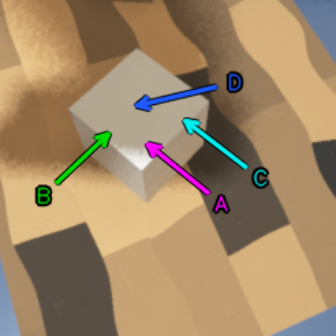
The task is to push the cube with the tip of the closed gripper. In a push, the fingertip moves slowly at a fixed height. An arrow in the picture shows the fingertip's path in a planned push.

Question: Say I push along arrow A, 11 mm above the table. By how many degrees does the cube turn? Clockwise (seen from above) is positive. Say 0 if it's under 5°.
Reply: 0
